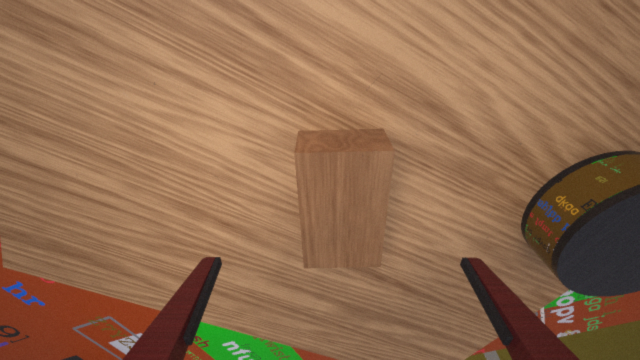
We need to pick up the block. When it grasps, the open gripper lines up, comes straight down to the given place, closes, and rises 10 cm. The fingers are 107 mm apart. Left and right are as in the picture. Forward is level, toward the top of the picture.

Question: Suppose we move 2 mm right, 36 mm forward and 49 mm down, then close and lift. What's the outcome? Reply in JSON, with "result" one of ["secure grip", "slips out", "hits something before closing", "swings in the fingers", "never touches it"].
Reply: {"result": "secure grip"}

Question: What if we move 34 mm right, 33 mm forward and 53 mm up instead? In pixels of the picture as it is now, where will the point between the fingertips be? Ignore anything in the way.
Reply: (509, 334)

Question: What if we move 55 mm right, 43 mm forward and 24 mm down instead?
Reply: (467, 148)
